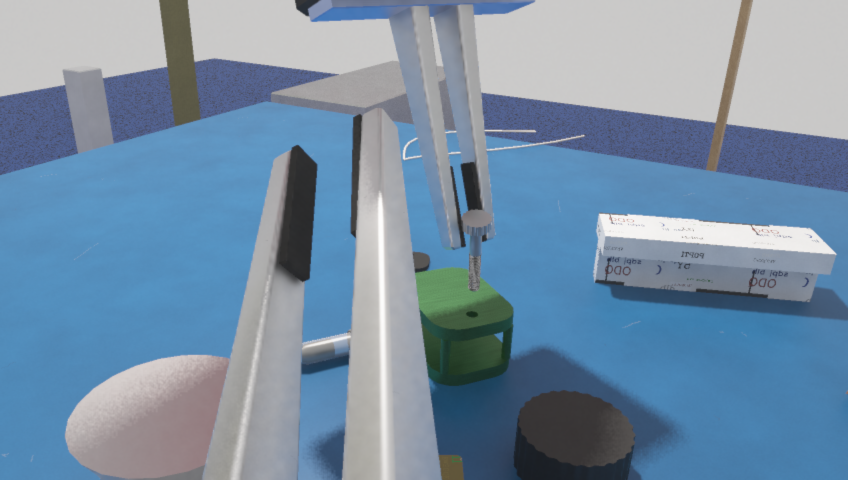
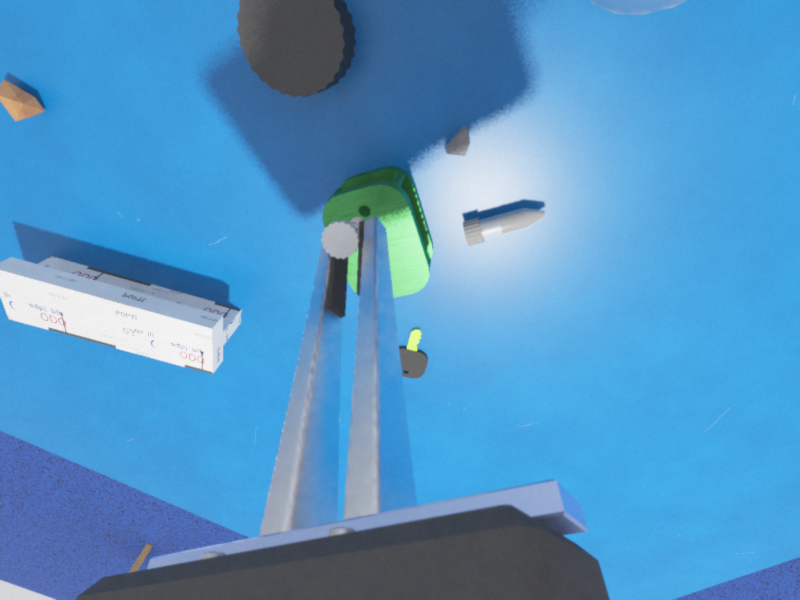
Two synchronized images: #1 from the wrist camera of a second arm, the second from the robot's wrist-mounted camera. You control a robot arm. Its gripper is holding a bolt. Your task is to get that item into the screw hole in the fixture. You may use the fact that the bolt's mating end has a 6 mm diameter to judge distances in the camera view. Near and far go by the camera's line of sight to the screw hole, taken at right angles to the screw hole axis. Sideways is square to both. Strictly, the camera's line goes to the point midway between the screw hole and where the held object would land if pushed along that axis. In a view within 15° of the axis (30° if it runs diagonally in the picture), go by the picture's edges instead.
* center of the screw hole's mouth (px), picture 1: [472, 314]
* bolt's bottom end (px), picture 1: [473, 287]
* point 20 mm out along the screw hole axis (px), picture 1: [474, 279]
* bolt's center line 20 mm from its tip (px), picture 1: [475, 257]
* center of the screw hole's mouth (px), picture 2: [364, 211]
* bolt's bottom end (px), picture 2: [358, 222]
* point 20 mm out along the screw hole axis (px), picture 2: [355, 226]
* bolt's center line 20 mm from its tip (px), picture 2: [350, 229]
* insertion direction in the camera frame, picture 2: [0.12, -0.54, 0.84]
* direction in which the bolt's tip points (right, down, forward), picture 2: [0.04, -0.32, 0.95]
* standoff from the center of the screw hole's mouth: 15.5 mm
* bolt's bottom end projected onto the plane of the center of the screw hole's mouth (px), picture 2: [364, 211]
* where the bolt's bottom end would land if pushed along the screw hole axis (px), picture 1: [472, 314]
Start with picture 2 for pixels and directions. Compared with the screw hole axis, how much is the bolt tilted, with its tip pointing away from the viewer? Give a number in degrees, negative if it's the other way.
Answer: 14
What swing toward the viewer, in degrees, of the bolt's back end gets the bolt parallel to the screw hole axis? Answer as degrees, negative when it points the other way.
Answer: -14
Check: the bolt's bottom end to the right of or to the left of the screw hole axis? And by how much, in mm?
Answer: 0.0 mm
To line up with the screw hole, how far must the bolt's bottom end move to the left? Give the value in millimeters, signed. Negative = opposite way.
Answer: 0.0
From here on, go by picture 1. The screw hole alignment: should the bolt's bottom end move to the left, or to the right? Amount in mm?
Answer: 0.0 mm
